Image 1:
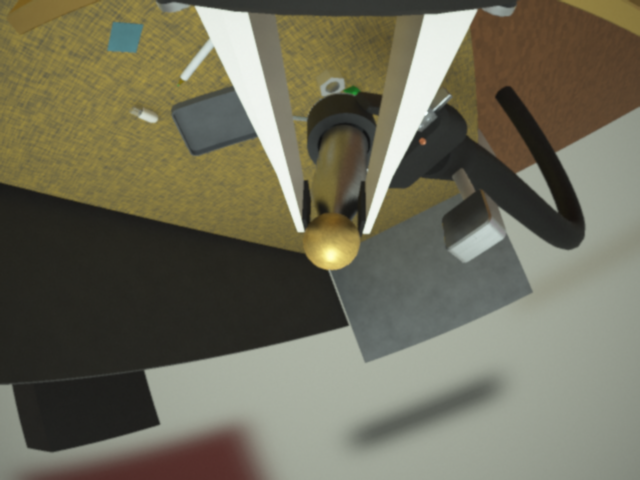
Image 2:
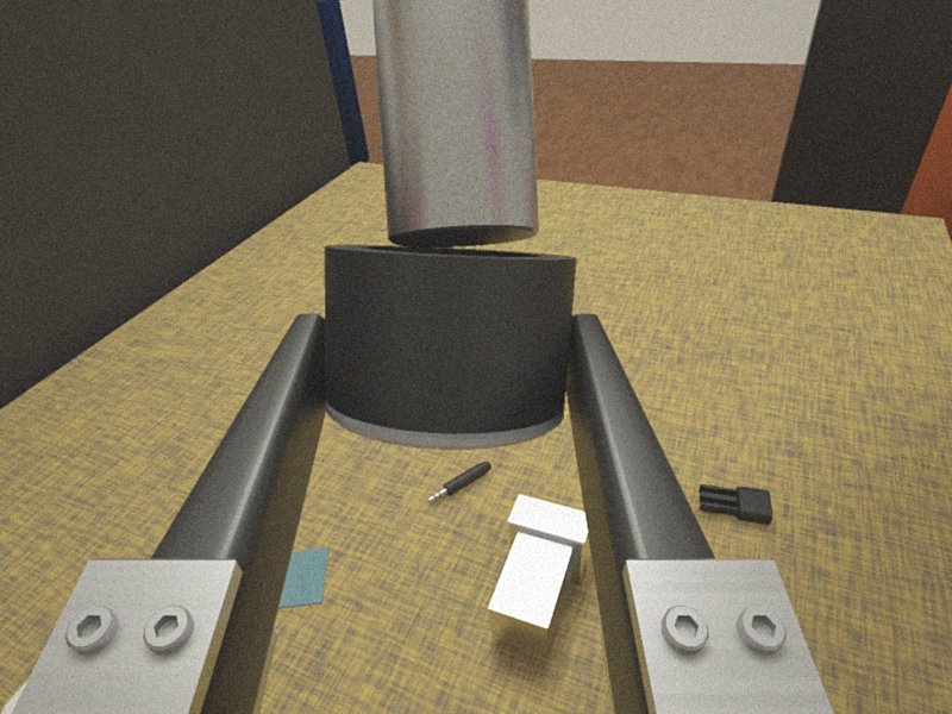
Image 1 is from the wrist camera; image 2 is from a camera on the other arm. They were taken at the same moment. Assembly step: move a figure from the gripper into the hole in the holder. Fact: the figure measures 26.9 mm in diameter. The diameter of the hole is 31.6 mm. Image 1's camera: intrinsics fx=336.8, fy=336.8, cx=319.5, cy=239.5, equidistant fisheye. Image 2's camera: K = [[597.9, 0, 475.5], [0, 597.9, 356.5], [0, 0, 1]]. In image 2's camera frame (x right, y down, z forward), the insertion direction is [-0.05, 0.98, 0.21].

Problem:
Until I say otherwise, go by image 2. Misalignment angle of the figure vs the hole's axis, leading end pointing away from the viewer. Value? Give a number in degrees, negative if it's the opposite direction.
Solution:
-7.6
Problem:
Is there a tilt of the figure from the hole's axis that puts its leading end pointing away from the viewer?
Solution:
No
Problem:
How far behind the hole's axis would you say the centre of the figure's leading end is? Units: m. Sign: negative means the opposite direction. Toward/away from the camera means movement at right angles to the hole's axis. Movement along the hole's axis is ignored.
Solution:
0.0013
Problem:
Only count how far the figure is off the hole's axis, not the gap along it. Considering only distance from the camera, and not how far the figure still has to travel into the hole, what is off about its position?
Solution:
It is too far from the camera
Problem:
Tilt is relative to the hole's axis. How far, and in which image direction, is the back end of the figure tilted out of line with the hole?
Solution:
5.6° to the left
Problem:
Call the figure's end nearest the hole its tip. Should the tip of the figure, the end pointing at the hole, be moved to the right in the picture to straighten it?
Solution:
No
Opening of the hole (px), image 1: (344, 145)
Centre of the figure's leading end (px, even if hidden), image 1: (344, 144)
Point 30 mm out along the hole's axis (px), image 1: (349, 177)
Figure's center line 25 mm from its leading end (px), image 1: (341, 170)
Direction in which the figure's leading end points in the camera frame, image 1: [0.13, -0.76, 0.64]
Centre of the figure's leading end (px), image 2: (463, 238)
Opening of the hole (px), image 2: (452, 251)
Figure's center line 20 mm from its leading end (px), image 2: (457, 124)
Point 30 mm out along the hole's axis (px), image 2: (459, 69)
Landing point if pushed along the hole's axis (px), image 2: (463, 251)
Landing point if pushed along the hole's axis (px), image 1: (344, 142)
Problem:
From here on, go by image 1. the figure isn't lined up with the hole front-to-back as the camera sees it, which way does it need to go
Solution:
back, away from the camera
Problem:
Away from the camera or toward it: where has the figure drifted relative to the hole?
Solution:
Toward it
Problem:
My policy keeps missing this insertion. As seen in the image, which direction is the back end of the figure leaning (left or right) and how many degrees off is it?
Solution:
Left, 9.4 degrees
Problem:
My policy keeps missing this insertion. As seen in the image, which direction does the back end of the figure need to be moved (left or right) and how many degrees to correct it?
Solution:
Right, 9.4 degrees
